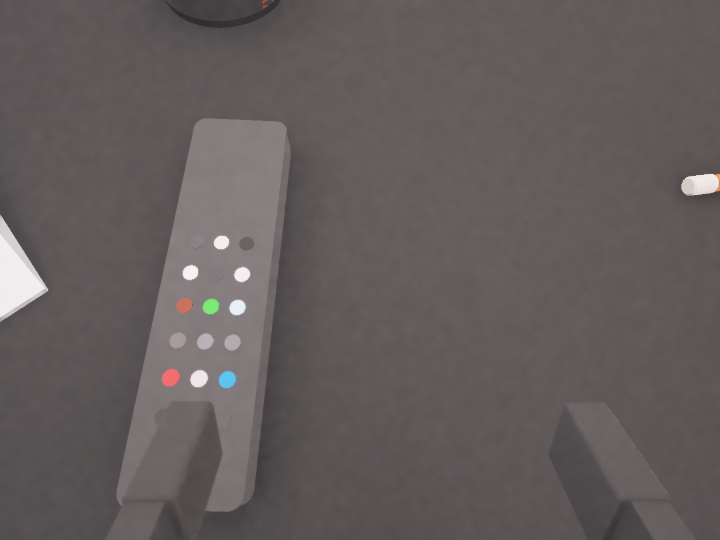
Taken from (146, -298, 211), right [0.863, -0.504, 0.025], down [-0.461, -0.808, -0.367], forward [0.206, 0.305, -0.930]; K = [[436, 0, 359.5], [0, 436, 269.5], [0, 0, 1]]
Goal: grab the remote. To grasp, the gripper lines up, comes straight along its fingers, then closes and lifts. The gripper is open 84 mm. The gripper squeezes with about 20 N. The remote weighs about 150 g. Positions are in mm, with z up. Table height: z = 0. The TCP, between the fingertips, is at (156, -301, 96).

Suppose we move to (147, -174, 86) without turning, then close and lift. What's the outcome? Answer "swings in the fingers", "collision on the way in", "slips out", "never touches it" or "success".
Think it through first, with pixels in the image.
Open fingertips: (56, 112) and (295, 116)
Their height above the table: 86 mm
Way in: clear.
Between the pads: nothing. They close 79 mm to the side of it.
Answer: never touches it
